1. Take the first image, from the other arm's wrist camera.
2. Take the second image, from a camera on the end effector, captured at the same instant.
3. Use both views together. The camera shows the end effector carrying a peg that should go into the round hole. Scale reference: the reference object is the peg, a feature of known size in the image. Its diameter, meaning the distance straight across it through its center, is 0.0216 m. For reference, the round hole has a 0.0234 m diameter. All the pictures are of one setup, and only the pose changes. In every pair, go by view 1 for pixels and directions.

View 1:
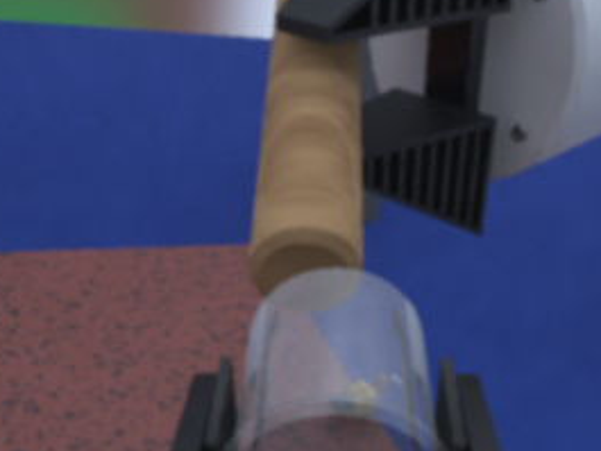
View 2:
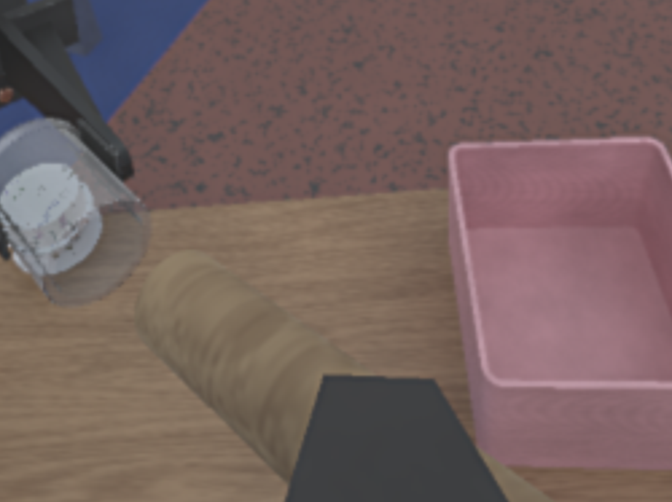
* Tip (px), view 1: (305, 279)
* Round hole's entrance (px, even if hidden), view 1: (336, 343)
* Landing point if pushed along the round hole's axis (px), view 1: (301, 341)
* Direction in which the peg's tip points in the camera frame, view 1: [-0.01, 0.80, -0.60]

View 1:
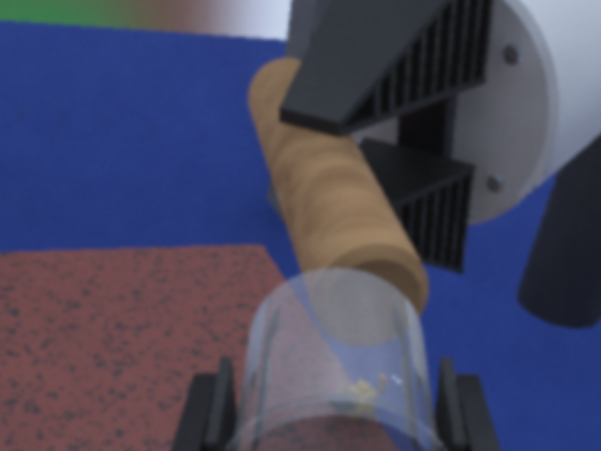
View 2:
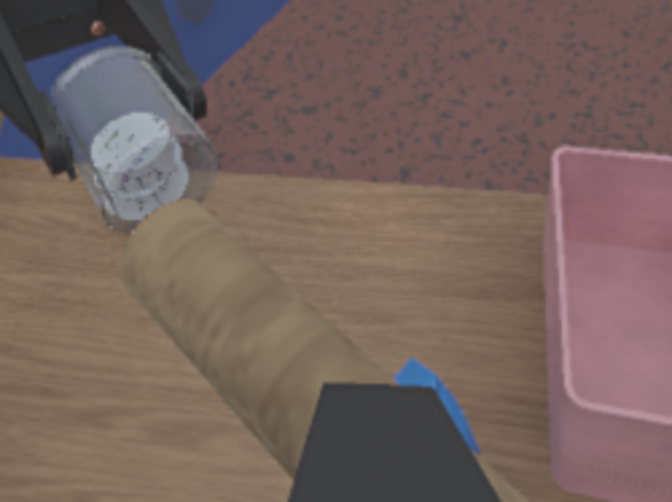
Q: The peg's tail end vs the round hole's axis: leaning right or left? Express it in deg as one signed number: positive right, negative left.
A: -11
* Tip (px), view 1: (373, 303)
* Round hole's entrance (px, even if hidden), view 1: (336, 343)
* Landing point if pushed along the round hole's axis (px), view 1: (376, 344)
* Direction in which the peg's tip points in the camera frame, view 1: [0.18, 0.63, -0.76]

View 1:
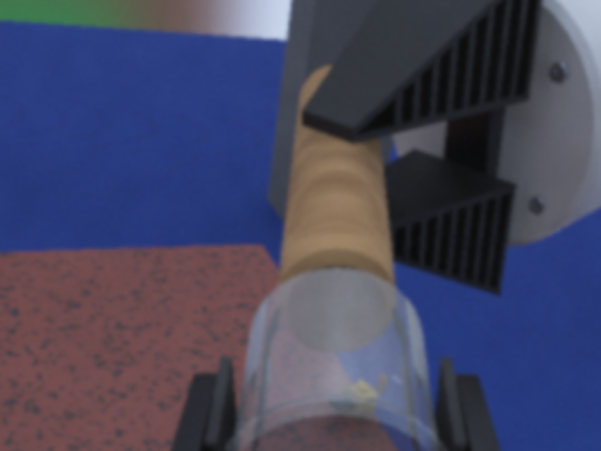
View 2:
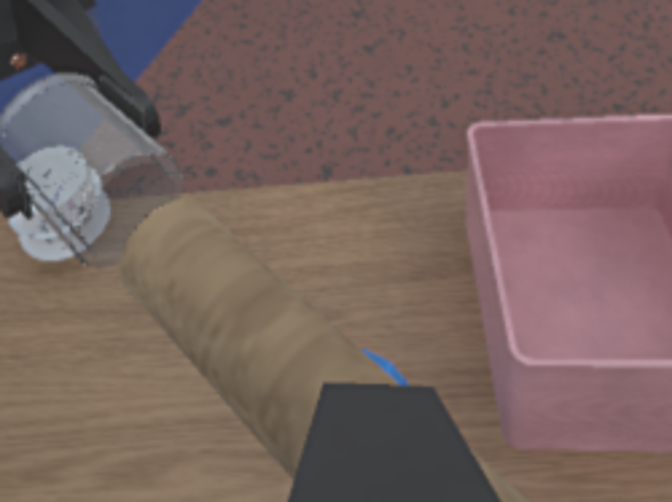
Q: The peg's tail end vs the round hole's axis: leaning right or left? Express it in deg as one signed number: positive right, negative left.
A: 0
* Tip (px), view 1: (336, 308)
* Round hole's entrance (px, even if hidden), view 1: (336, 343)
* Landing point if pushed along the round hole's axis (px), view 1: (336, 343)
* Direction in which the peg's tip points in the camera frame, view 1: [-0.01, 0.62, -0.78]

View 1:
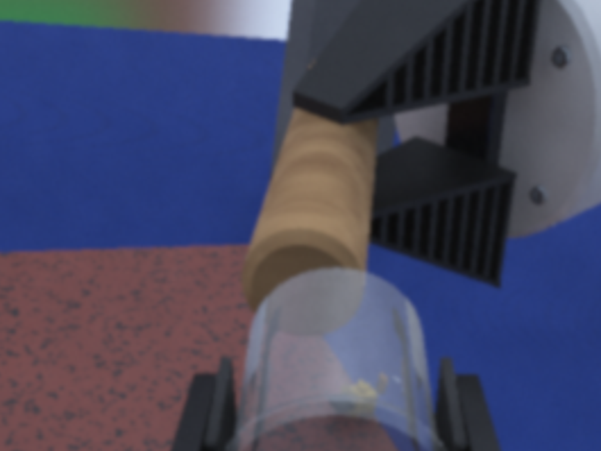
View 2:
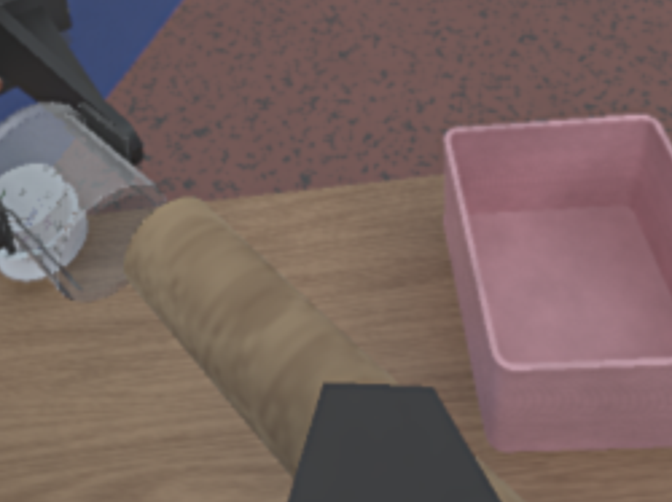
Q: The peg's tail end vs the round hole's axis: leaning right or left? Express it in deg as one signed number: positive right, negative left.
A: 4
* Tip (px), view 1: (301, 290)
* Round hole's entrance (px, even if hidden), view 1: (336, 343)
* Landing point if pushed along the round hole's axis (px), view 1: (299, 320)
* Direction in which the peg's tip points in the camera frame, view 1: [-0.08, 0.62, -0.78]

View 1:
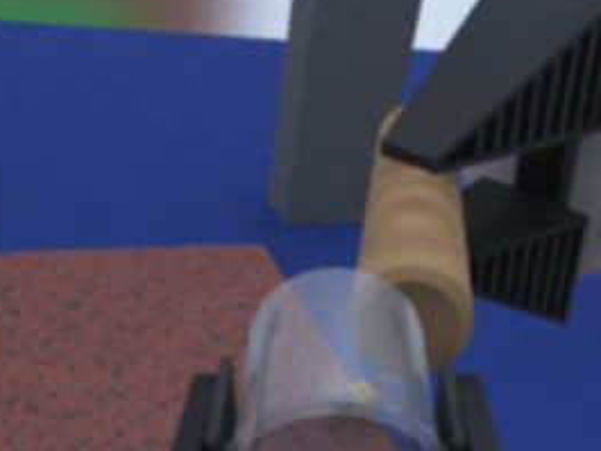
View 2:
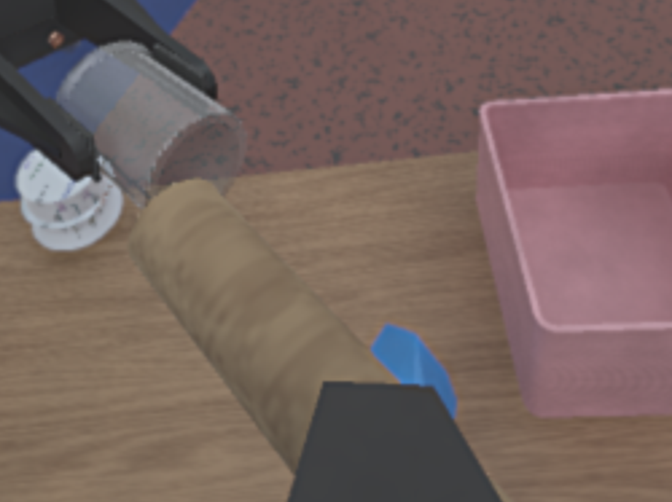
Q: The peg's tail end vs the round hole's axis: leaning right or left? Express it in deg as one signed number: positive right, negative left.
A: 5
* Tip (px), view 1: (410, 327)
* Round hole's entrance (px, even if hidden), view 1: (336, 343)
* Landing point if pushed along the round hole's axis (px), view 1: (412, 346)
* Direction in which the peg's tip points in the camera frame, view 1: [-0.10, 0.56, -0.82]

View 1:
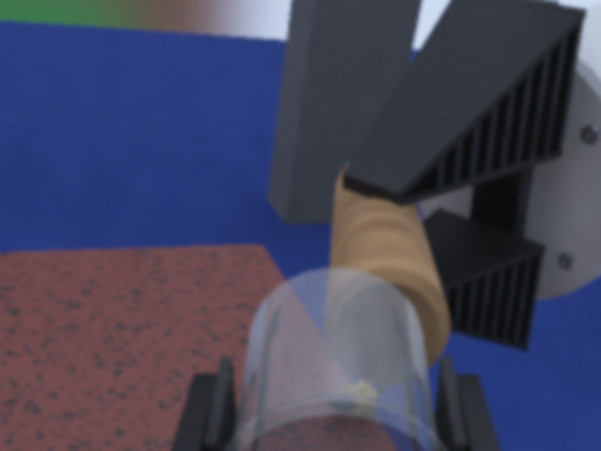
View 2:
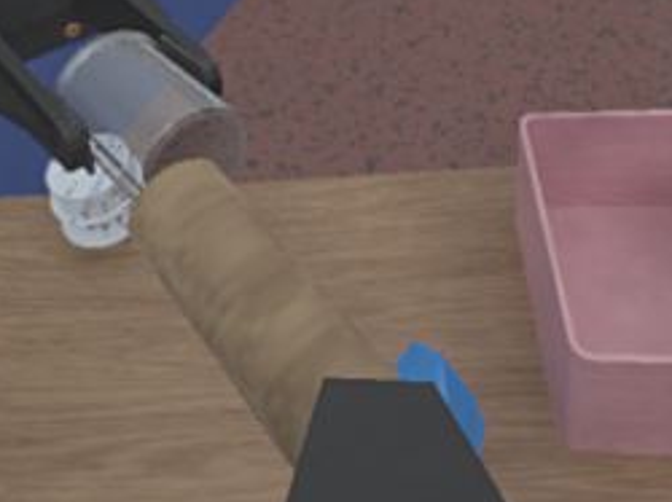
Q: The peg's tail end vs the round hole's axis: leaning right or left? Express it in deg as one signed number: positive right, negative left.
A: 0
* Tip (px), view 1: (387, 332)
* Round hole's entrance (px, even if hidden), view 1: (336, 343)
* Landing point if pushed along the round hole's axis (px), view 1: (388, 343)
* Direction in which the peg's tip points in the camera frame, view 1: [-0.02, 0.46, -0.89]
